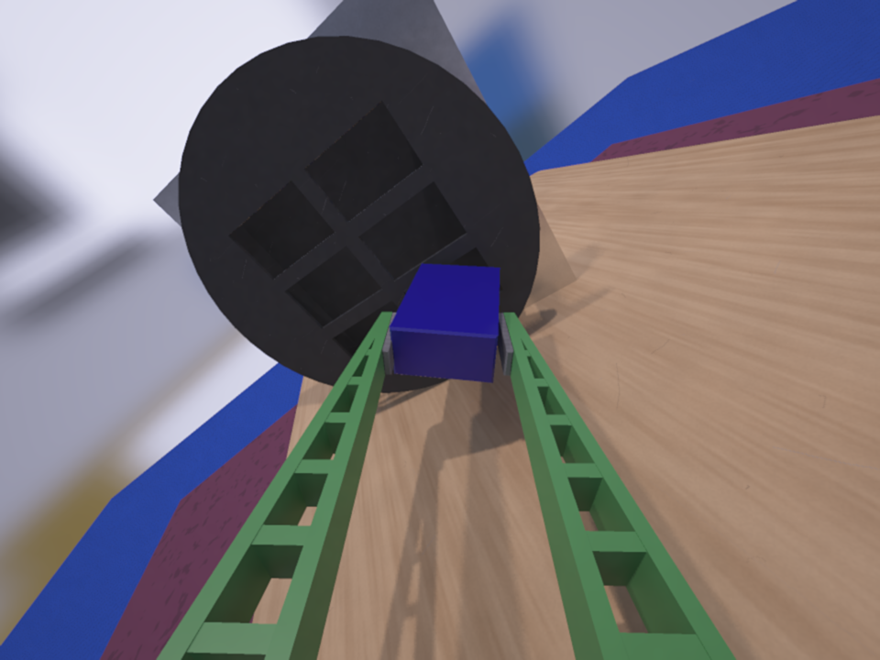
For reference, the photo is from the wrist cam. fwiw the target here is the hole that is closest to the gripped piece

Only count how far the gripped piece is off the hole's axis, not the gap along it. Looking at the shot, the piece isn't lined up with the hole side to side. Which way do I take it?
Left

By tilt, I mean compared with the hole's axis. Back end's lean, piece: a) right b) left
b

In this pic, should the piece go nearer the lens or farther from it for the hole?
Farther

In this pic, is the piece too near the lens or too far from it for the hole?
Too near

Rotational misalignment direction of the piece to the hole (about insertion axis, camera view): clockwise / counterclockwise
clockwise

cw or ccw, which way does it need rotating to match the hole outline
ccw

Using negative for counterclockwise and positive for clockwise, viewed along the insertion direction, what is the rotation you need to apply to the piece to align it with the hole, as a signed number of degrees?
-34°
